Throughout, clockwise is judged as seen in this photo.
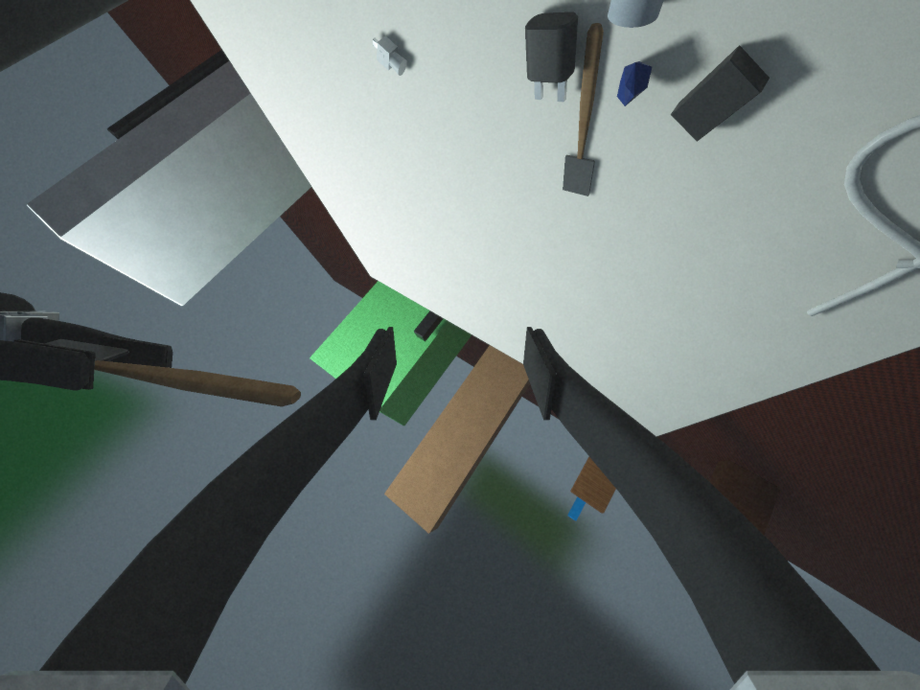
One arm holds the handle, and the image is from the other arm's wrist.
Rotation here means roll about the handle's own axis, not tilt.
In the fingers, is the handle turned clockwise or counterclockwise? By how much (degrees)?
Counterclockwise, 18°
